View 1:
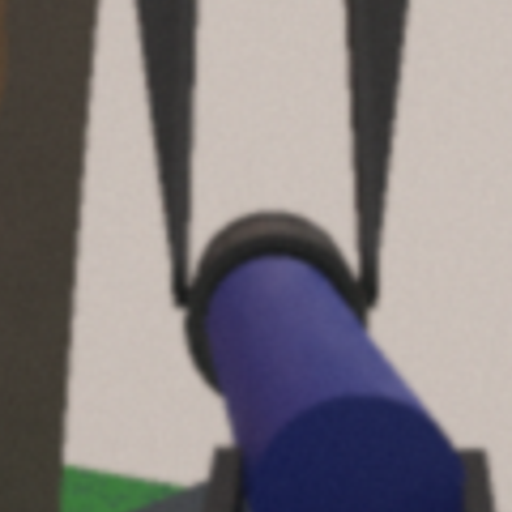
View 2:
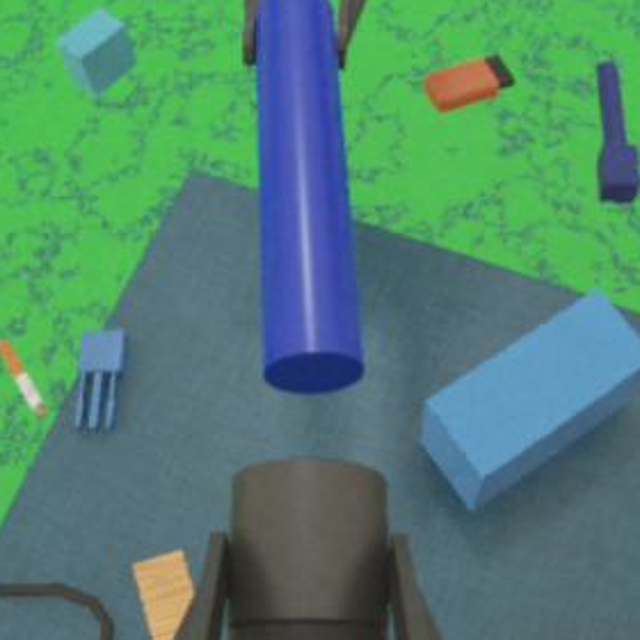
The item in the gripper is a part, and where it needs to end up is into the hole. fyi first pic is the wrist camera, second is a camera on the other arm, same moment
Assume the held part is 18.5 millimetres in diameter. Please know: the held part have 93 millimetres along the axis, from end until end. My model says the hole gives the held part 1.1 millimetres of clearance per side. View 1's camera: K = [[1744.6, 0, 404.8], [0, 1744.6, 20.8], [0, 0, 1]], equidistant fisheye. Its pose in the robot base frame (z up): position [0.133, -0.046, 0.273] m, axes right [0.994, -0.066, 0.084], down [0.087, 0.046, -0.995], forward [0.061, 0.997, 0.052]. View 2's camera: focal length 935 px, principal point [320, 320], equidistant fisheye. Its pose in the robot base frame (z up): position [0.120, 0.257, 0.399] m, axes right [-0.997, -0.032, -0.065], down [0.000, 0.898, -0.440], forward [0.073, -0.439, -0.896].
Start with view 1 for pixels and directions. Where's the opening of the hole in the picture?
[277, 325]
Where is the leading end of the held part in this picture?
[274, 324]
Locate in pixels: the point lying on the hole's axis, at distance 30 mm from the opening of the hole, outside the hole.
[281, 357]
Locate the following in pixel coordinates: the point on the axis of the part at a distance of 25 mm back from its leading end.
[290, 356]
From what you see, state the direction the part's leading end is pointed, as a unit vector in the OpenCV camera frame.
[-0.15, 0.01, 0.99]
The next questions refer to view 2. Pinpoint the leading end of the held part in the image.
[313, 373]
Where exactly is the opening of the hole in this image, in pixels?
[309, 481]
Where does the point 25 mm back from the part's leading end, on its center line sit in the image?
[307, 256]
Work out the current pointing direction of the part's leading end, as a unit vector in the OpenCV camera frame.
[0.05, 0.88, -0.47]
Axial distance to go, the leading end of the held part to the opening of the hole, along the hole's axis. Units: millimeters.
19 mm
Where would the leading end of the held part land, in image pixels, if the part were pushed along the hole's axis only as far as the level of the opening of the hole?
[313, 476]
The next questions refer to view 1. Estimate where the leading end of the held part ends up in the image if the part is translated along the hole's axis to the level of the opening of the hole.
[272, 306]
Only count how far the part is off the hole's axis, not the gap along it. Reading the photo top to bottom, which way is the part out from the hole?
Toward the top
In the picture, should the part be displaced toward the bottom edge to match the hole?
Yes
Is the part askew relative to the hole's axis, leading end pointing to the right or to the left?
Left
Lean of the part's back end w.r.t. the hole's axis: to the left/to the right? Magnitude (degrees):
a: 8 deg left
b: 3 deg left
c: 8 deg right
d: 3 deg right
d
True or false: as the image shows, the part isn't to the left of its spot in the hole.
False
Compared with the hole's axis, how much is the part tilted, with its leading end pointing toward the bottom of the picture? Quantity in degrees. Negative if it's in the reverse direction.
-1
